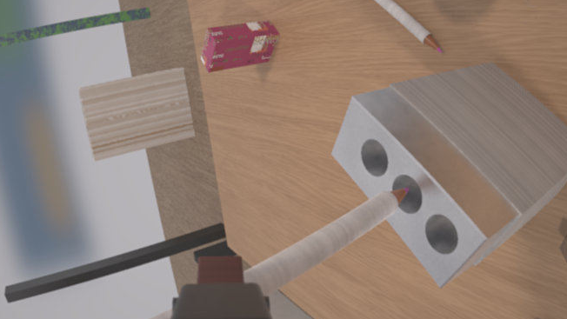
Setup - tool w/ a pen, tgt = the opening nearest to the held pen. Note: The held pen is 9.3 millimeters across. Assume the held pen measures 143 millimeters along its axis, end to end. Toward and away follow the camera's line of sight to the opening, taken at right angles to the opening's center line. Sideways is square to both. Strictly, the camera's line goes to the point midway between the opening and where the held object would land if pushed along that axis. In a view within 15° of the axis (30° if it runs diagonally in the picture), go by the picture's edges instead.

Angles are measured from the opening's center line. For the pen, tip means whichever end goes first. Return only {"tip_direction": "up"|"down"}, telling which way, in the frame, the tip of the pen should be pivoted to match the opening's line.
{"tip_direction": "down"}

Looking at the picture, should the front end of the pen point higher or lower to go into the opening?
lower

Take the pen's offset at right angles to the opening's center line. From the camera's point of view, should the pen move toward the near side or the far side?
Toward the far side.

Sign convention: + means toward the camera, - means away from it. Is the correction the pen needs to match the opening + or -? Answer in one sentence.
The correction is -.

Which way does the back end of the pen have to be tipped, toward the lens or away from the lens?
Away from the lens

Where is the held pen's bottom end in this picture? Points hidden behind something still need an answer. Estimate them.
(408, 188)

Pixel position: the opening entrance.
(406, 194)

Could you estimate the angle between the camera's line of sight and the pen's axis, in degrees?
38

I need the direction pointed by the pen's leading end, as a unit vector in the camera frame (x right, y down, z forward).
[0.82, -0.28, 0.49]

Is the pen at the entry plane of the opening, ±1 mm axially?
yes

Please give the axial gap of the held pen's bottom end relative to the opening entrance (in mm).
0.2

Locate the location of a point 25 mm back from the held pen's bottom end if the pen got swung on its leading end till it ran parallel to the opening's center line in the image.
(363, 208)

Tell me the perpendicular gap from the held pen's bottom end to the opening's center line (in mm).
2.9
